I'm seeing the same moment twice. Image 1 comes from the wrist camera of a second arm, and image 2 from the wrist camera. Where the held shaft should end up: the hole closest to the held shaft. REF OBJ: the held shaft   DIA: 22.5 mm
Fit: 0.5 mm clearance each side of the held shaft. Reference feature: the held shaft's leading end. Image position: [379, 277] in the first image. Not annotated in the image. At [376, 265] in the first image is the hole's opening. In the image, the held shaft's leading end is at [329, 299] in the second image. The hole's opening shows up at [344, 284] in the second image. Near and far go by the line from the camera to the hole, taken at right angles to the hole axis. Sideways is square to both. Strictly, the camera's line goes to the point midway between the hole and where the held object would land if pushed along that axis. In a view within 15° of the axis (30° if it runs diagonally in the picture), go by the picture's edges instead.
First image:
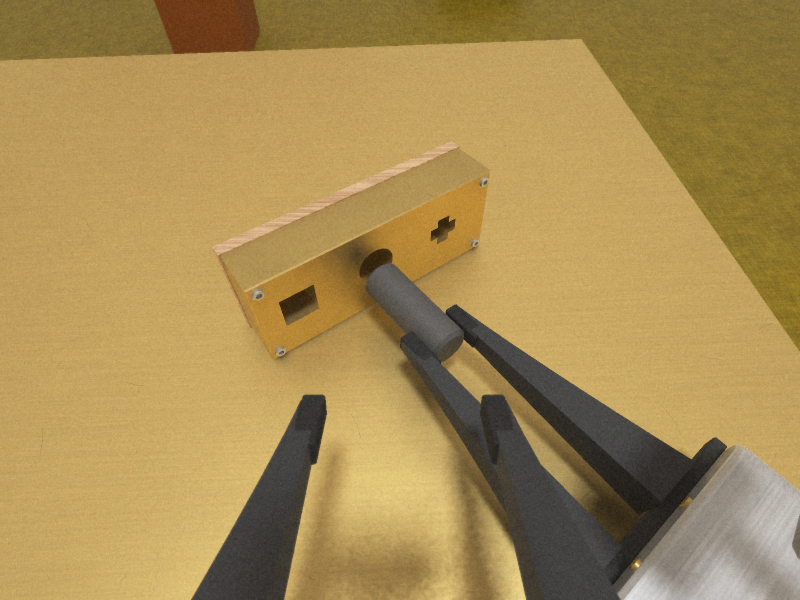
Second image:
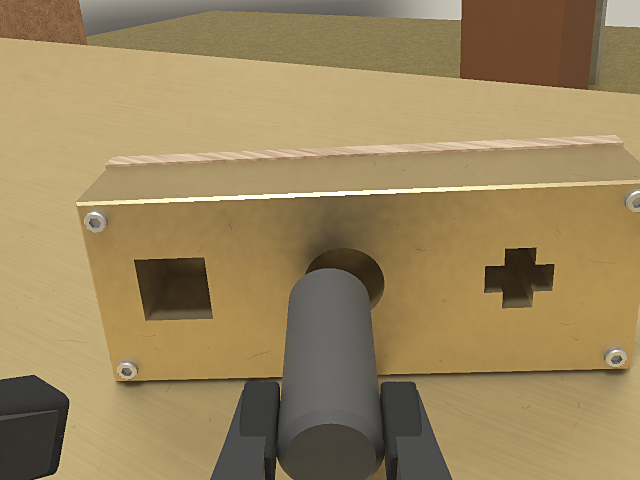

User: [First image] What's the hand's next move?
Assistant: Swing the held shaft's rear end 3° towards the camera, pivoting on its tip. Move the held shaft 4 mm right and 2 mm away from the camera. Then slide it straight in.
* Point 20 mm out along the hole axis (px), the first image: [396, 285]
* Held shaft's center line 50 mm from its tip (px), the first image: [436, 335]
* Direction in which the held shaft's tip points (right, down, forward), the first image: [-0.62, -0.63, 0.48]
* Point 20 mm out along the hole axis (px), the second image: [343, 320]
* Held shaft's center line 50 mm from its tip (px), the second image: [330, 422]
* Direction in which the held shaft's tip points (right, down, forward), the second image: [0.00, -0.46, 0.89]
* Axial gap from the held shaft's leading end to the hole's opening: 9 mm
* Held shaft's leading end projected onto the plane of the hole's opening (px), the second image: [330, 283]
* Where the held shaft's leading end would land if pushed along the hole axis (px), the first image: [370, 268]
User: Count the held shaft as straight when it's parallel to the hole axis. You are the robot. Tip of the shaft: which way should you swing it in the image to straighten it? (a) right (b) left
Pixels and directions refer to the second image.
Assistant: a
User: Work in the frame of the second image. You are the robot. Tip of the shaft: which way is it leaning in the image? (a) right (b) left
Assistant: b
